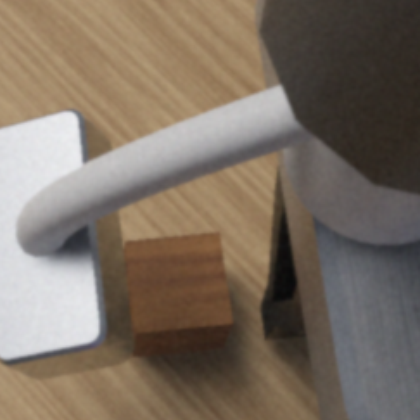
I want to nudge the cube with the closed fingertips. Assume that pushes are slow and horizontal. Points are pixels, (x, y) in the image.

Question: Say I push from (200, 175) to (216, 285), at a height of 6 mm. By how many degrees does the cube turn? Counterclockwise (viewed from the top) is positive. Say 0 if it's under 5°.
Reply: -25
